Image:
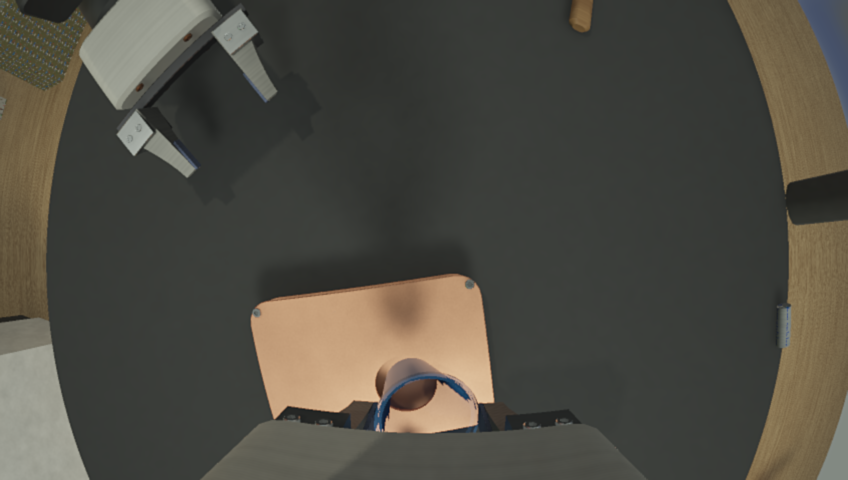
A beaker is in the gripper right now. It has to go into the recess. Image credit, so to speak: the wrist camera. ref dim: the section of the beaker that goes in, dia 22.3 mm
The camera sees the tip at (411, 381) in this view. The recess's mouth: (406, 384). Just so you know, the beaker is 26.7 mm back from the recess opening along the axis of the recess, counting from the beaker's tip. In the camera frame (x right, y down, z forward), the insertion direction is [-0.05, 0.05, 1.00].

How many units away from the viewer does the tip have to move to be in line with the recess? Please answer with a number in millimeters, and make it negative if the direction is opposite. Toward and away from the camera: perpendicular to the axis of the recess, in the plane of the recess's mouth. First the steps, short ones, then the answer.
Tip at (411, 381), recess at (406, 384)
Gap along the axis ≈ 26.7 mm
Pushed straight in, it lands at (410, 363)
Its miss has a component of 21.4 px toward the viewer
Scale that way ≈ 1.79 px/mm
Offset = 21.4 / 1.79 = 12.0 mm
=> 12.0

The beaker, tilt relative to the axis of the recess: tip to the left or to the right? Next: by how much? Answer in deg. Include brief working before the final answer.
Tip at (411, 381)
30 mm back along its center line: (423, 411)
If it were straight, that would be at (412, 411)
The difference has a component of 10.9 px to the right
At about 2.88 px/mm, that's 10.9 / 2.88 = 3.8 mm
Its rear end leans asin(3.8 / 30) = 7° that way, so its tip points to the left
=> Left, 7 degrees
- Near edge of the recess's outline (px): (405, 355)
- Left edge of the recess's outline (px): (374, 384)
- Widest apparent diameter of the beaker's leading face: 51 px
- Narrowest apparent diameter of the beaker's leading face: 46 px
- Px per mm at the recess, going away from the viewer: 1.7
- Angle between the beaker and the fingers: 11 degrees
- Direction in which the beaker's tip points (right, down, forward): [-0.18, 0.06, 0.98]
